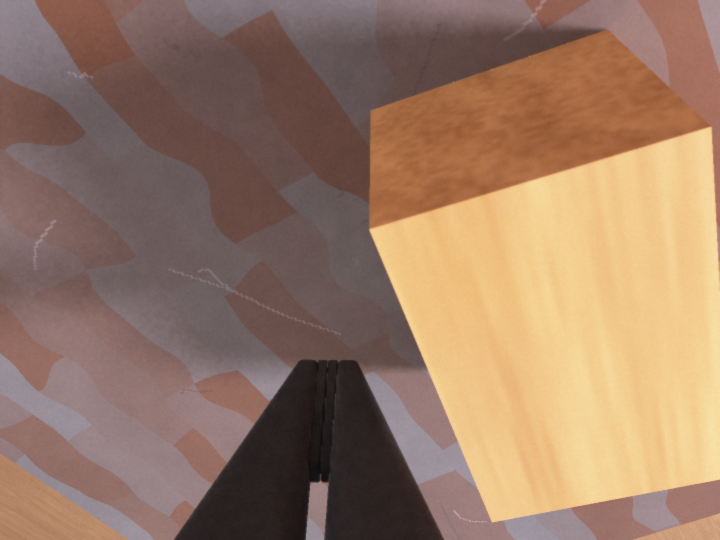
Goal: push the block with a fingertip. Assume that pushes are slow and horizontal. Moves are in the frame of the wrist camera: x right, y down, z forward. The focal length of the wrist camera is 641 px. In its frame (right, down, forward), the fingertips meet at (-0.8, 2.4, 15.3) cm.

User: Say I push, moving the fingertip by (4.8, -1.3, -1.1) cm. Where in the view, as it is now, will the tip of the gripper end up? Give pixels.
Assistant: (544, 315)

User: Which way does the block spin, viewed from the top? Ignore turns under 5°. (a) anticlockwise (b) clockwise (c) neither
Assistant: c

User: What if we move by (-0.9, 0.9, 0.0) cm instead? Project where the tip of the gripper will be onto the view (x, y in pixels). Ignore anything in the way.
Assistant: (289, 405)

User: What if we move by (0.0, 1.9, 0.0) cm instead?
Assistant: (328, 449)

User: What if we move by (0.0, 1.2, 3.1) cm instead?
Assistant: (333, 395)

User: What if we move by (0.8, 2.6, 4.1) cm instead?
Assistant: (362, 434)
